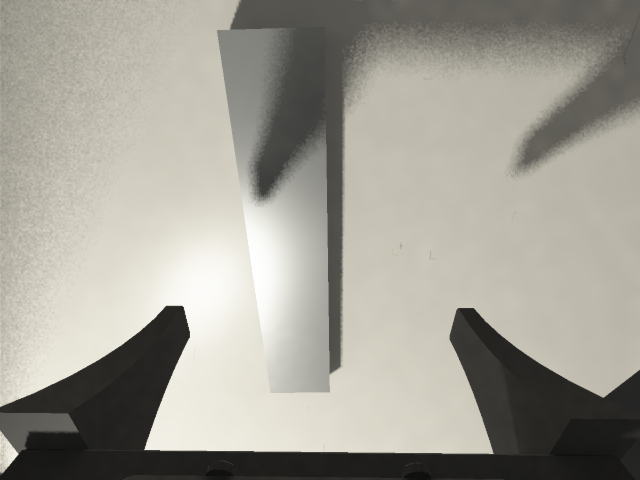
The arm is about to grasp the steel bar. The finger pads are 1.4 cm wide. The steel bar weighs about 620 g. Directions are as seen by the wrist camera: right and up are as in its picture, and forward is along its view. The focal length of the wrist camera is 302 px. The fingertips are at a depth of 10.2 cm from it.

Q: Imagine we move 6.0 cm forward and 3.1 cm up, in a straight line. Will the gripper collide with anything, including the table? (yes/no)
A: yes

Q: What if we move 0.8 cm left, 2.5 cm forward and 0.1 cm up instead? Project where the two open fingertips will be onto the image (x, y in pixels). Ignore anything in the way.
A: (194, 303) and (407, 305)
